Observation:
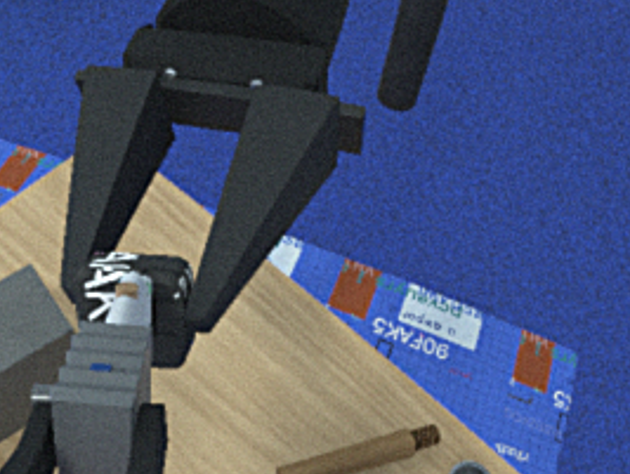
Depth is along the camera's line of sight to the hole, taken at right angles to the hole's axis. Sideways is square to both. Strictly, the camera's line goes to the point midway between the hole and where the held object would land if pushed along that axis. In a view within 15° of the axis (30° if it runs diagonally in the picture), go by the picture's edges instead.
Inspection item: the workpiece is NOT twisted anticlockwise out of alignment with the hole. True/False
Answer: True
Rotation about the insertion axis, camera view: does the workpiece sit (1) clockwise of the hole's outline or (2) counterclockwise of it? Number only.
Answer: 1
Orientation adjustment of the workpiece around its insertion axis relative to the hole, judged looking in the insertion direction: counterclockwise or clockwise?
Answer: counterclockwise
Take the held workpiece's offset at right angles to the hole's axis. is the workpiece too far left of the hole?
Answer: yes
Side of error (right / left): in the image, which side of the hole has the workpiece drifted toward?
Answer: Left
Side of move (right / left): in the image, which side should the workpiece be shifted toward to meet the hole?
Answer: Right
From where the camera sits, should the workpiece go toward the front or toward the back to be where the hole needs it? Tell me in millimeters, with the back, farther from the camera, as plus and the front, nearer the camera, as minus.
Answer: +5.9 mm
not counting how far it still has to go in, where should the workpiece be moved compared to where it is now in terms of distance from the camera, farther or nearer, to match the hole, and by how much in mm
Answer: farther, 5.9 mm
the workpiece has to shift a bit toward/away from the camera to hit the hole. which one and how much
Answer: away, 5.9 mm
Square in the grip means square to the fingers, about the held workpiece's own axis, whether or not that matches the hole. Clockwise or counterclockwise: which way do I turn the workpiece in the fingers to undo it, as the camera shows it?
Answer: counterclockwise
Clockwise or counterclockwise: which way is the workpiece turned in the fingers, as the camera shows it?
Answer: clockwise
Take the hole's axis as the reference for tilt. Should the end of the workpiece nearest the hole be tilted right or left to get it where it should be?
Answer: right
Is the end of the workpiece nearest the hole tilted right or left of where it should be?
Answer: left
